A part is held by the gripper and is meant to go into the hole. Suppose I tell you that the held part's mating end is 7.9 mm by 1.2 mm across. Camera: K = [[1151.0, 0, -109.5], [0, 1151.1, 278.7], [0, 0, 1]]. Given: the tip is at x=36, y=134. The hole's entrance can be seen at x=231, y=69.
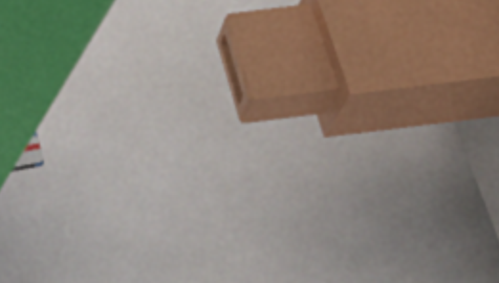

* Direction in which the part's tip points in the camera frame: [0.98, -0.18, -0.01]
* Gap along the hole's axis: 22.7 mm
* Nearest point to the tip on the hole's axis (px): x=34, y=93
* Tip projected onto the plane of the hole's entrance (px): x=231, y=110
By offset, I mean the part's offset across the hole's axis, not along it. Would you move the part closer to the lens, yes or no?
Yes
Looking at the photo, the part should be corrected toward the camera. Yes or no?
Yes
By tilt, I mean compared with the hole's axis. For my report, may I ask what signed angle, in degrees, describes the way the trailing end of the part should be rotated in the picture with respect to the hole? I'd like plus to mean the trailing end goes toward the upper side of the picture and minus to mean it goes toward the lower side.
+4°
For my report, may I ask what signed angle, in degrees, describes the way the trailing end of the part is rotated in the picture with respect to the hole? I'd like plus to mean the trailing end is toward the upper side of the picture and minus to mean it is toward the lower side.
-4°
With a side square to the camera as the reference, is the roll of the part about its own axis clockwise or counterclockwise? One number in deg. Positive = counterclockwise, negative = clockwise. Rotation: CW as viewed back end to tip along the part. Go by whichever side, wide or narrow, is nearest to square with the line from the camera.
+30
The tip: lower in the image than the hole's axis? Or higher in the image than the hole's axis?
Lower
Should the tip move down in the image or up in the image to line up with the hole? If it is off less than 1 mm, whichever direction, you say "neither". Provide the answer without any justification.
Up
